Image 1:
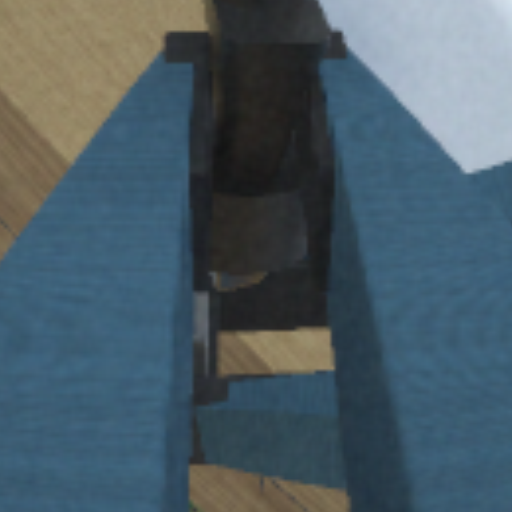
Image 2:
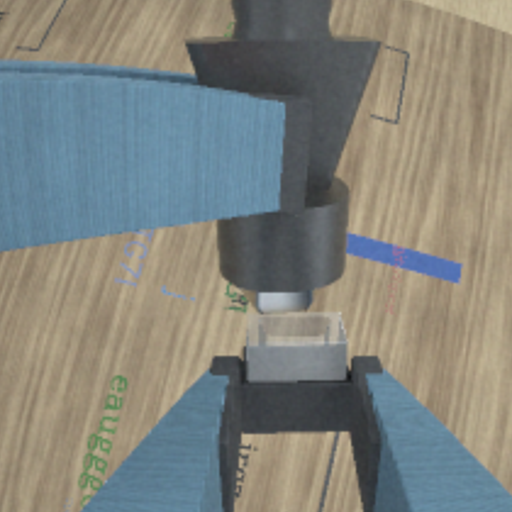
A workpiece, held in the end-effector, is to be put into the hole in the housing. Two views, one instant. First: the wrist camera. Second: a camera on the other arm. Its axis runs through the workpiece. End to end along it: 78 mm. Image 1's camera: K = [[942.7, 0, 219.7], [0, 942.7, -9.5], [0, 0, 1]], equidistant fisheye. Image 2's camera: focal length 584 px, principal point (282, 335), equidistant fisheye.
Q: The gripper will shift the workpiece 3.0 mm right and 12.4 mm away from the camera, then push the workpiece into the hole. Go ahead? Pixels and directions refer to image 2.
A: Not yet. Tilt the workpiece's tail end 4° away from the camera, pivoting on its tip. Turn it 8° clockwise, as seen from its tail end. Then make that move, and slide it straight in.
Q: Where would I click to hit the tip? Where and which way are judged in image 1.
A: (234, 262)
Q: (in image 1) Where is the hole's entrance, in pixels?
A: (164, 296)
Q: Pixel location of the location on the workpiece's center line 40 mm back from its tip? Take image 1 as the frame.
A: (253, 52)
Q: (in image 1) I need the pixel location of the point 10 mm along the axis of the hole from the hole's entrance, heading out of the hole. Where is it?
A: (160, 254)
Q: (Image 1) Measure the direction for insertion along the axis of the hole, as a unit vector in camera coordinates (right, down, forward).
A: [0.02, 0.89, 0.46]
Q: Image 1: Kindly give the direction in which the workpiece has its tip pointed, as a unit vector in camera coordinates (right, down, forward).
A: [-0.06, 0.89, 0.46]
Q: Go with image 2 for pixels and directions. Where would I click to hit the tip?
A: (281, 303)
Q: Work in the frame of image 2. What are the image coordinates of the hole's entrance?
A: (295, 326)
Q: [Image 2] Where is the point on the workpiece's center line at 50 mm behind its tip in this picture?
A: (281, 43)
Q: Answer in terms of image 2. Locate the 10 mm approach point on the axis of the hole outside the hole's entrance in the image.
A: (296, 285)
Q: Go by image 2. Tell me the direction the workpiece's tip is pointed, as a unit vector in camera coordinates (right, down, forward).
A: [0.00, 0.84, 0.55]
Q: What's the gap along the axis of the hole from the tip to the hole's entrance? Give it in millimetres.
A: 11.6 mm
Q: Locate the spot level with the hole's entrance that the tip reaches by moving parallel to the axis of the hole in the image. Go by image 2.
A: (281, 353)
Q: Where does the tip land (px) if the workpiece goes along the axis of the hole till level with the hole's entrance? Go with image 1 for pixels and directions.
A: (234, 310)
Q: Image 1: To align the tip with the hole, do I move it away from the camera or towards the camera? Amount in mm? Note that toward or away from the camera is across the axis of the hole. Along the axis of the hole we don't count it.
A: away, 4.3 mm
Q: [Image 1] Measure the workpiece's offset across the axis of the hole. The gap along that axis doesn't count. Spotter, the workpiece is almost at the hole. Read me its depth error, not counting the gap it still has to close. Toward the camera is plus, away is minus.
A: +4.3 mm
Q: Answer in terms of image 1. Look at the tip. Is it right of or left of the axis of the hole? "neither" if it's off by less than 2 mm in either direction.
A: right
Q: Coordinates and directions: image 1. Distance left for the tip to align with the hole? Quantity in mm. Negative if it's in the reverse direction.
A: 12.0
